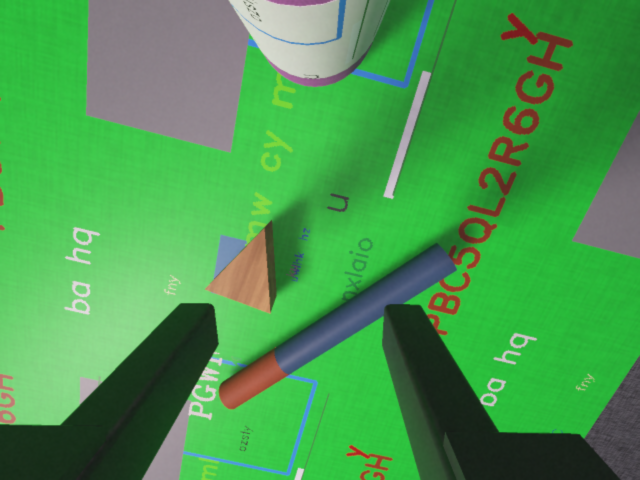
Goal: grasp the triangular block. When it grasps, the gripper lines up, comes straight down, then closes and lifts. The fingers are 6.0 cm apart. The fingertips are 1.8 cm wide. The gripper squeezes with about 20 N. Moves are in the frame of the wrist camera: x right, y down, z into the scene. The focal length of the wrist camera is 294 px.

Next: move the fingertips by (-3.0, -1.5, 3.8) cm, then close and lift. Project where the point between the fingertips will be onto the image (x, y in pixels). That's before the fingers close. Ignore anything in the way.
(243, 273)

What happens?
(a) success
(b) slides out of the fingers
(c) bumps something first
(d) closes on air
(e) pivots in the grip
a
